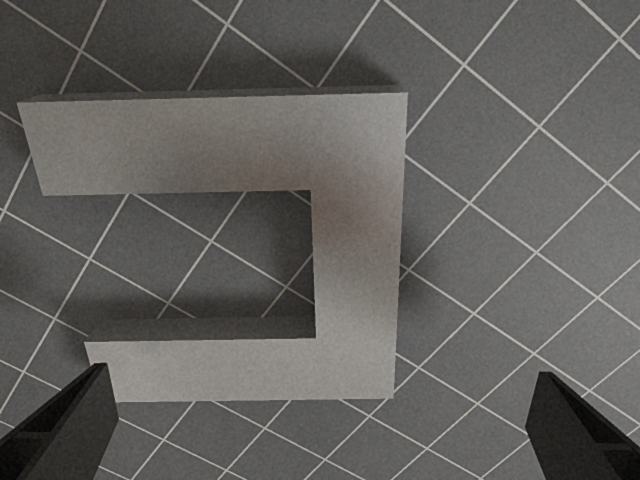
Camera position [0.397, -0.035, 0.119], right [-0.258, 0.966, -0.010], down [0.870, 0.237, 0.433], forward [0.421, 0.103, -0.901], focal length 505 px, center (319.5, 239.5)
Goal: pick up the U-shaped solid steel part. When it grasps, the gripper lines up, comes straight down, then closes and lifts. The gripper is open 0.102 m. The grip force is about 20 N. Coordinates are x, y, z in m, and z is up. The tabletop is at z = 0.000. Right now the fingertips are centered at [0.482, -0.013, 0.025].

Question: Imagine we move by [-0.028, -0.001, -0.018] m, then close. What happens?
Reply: It's held firmly, and lifts cleanly.

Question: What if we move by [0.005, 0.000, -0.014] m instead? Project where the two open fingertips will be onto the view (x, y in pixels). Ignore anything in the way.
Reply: [130, 369] and [505, 377]

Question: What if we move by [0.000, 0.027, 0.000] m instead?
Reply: [220, 413] and [630, 422]

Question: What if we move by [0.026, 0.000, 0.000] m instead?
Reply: [104, 465] and [488, 473]
